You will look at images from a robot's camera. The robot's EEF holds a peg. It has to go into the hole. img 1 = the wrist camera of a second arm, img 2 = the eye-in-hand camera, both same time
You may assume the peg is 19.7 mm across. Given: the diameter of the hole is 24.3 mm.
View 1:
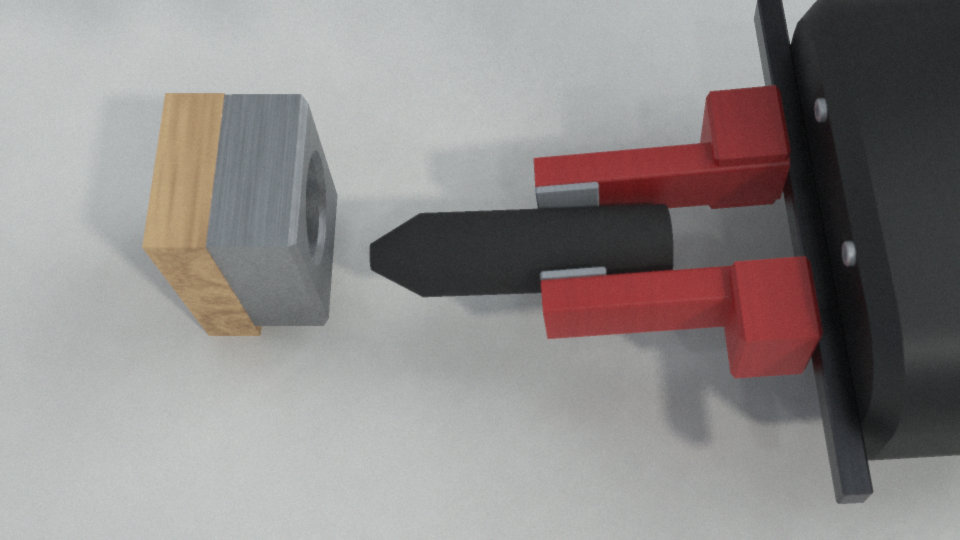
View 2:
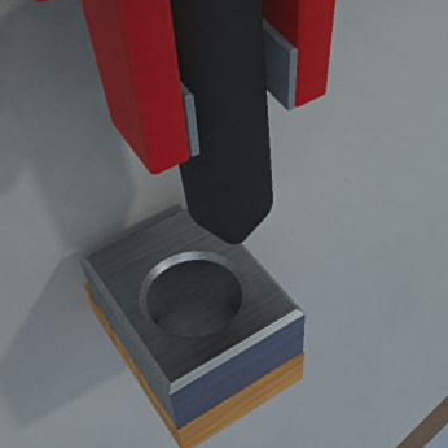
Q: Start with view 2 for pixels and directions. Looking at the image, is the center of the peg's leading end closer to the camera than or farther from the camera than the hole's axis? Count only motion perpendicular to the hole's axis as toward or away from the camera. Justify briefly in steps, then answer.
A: View 2: leading end at [234, 234], hole at [193, 292]
View 1: leading end at [370, 257], hole at [316, 208]
Let g be the gap along the axis, d the offset away from view 2's camera, and s the offset to the right in view 2
s ≈ 11.7 mm
In view 2 it looks 12.2 mm out along the axis: 0.61 g + 0.79 d - 0.05 s = 12.2
In view 1 it looks 12.3 mm out along the axis: 0.98 g + 0.11 d - 0.14 s = 12.3
Solving: g = 13.6 mm, d = 5.7 mm
=> Farther
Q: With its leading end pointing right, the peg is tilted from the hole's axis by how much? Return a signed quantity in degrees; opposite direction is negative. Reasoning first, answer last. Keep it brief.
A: Leading end at [234, 234]
50 mm back along its center line: [210, 55]
If it were straight, that would be at [221, 52]
The difference has a component of 10.6 px left
At about 5.44 px/mm, that's 10.6 / 5.44 = 1.9 mm
Its tail end leans asin(1.9 / 50) = 2° that way, so its leading end points right
=> 2
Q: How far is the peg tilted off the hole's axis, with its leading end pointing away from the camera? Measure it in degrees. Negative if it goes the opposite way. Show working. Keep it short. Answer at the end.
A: If it were straight, the peg would be seen about 42° from end-on
It's seen about 41° from end-on
Its tail end leans 42 - 41 = 1° closer to the camera, so its leading end points farther from the camera
=> 1
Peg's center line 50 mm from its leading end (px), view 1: [585, 249]
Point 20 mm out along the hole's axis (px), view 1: [400, 207]
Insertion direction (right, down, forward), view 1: [-1.00, 0.00, 0.03]
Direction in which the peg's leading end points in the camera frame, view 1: [-1.00, 0.04, 0.00]
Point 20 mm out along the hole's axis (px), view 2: [185, 239]
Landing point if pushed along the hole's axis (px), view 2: [237, 270]
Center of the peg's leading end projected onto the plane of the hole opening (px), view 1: [312, 257]
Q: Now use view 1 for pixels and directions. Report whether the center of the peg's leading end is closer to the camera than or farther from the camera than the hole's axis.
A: Closer
